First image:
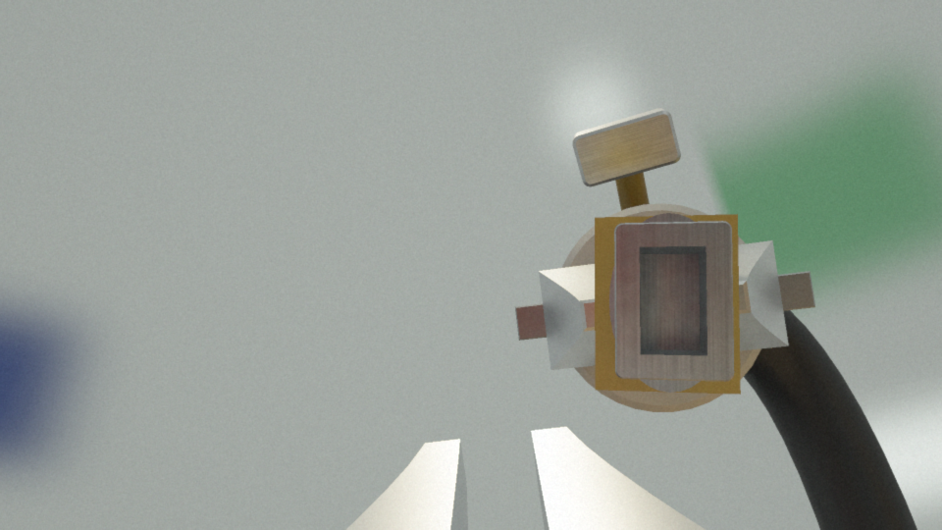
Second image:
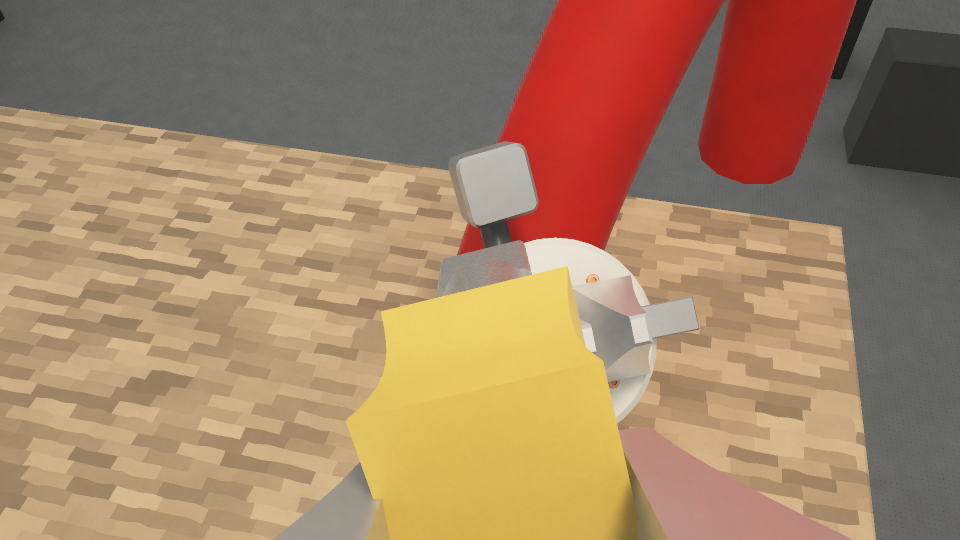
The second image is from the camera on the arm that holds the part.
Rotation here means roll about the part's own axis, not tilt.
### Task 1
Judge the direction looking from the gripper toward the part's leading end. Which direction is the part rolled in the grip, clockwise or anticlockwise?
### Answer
anticlockwise
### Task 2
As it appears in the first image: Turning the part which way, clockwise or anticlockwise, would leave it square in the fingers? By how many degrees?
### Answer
7 degrees anticlockwise
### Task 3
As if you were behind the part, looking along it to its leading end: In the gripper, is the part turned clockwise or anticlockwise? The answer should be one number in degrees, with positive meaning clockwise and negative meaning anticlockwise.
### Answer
-7
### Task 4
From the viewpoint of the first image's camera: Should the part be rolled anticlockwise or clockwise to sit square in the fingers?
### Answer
anticlockwise
